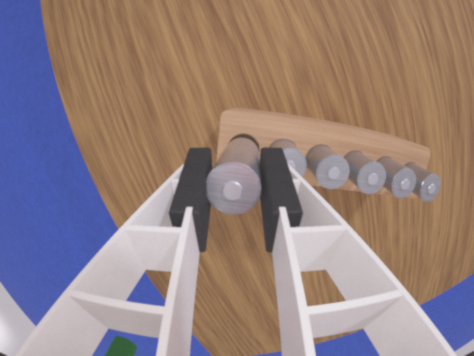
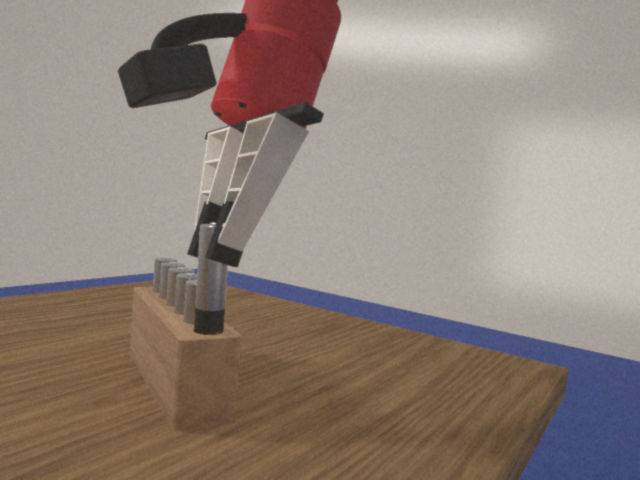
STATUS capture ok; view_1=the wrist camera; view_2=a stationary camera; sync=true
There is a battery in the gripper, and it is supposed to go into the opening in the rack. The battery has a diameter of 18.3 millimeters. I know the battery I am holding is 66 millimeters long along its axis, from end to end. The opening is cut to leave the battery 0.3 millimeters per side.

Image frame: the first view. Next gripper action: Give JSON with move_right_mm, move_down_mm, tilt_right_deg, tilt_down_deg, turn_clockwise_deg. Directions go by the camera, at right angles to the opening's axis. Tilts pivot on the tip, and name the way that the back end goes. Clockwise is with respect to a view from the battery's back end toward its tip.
{"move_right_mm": 0.2, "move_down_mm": -0.1, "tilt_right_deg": 0, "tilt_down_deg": 0, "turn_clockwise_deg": 0}
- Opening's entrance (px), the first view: (243, 149)
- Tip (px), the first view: (243, 149)
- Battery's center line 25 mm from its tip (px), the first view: (240, 159)
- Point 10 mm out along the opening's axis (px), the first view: (242, 152)
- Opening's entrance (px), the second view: (208, 330)
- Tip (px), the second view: (208, 328)
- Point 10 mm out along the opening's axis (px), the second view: (209, 315)
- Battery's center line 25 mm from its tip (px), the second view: (211, 289)
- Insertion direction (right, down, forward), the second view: [-0.09, 0.99, 0.11]
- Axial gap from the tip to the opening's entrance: 1 mm
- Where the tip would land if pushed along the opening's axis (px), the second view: (208, 330)
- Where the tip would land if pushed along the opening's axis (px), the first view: (243, 149)
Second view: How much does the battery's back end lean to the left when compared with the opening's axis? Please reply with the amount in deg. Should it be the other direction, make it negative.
0
